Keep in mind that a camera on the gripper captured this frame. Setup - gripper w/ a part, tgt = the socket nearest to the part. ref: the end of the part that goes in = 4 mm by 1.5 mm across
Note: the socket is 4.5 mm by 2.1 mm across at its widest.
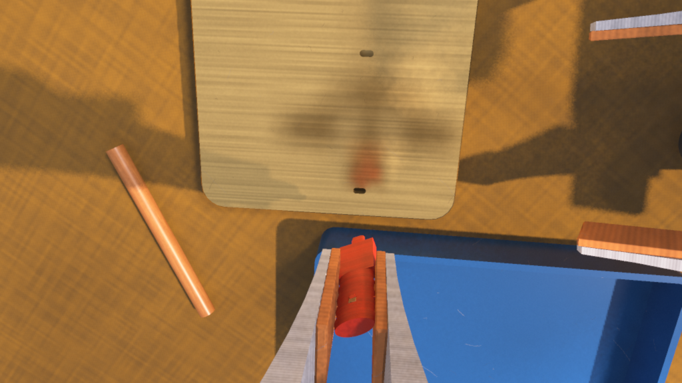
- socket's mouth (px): (359, 190)
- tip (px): (358, 238)
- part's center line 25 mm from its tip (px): (356, 274)
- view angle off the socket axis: 18.7 degrees
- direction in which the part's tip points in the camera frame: [0.05, -0.28, 0.96]
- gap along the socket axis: 24.4 mm
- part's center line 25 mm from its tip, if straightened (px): (354, 277)
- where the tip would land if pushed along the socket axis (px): (361, 210)
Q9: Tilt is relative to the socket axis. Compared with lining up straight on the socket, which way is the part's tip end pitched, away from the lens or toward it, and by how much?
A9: Away from the lens, 2.4°
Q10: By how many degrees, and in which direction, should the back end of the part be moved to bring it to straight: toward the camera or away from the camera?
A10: 2.4°, away from the camera
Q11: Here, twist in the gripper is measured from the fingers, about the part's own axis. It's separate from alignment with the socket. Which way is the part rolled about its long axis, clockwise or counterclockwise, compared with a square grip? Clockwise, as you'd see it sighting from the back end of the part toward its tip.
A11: counterclockwise
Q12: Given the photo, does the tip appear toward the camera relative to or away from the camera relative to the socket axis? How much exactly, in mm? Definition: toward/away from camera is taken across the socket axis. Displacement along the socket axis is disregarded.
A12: 7.3 mm away
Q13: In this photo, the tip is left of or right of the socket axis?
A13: right
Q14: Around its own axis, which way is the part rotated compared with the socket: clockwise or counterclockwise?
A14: counterclockwise
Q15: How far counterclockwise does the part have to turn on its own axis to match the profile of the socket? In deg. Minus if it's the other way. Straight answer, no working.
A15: -21.7
